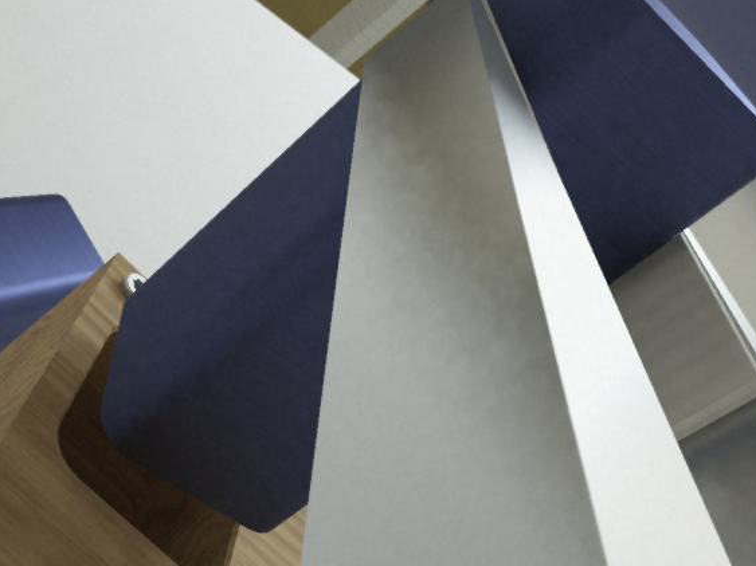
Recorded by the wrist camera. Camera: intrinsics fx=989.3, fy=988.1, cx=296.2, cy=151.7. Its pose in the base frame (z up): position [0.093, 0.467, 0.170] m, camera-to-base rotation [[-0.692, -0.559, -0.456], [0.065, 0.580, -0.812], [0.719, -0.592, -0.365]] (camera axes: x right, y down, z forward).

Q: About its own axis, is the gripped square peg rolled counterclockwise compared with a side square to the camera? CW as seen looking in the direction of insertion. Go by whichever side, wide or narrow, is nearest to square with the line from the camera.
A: Yes
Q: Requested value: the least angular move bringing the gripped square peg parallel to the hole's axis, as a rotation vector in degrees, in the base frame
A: [-1, -3, 0]
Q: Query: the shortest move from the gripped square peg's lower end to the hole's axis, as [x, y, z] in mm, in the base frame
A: [-1.1, 1.0, 0.0]
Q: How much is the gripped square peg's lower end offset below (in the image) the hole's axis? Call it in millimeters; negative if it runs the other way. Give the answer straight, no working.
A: -1.5
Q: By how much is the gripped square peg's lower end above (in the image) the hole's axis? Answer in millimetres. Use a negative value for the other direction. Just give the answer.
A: 1.5
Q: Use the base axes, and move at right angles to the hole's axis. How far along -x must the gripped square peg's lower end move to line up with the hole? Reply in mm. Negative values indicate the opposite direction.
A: 1.1
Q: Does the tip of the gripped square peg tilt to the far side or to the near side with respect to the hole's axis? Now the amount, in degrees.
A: Far side, 1°
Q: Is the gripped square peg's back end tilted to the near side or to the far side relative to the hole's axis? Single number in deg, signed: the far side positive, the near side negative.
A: -1
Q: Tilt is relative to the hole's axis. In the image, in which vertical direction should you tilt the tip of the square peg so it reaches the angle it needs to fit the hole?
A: Up
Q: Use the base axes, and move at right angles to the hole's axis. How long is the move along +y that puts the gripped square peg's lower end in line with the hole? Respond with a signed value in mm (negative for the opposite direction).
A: 1.0
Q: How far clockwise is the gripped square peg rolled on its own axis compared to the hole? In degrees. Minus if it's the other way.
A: -11
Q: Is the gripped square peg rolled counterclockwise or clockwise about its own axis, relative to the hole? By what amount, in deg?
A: Counterclockwise, 11°
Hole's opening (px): (165, 445)
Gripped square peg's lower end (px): (196, 410)
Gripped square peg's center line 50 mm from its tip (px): (462, 188)
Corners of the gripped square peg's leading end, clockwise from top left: (128, 290), (273, 386), (271, 542), (96, 440)
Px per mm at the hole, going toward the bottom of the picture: 7.2
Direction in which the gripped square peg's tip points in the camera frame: [-0.68, 0.63, 0.38]
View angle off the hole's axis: 53°
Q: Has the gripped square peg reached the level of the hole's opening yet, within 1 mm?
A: No
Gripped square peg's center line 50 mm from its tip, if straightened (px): (478, 204)
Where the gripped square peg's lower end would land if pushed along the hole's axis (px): (160, 436)
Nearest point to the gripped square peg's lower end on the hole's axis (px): (201, 419)
